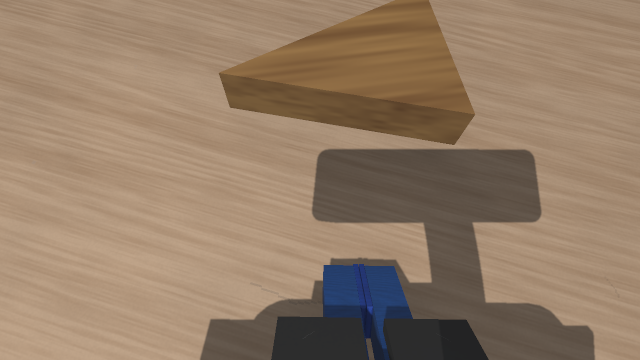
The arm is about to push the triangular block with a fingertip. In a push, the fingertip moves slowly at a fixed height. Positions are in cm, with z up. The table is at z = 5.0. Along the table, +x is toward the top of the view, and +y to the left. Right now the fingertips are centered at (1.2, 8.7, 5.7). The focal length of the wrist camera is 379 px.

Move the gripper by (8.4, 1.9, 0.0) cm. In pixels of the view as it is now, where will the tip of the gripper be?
(301, 66)

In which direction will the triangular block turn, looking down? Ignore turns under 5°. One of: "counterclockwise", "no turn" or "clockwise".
clockwise

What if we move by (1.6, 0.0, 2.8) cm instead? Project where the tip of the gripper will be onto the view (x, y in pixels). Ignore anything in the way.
(366, 197)
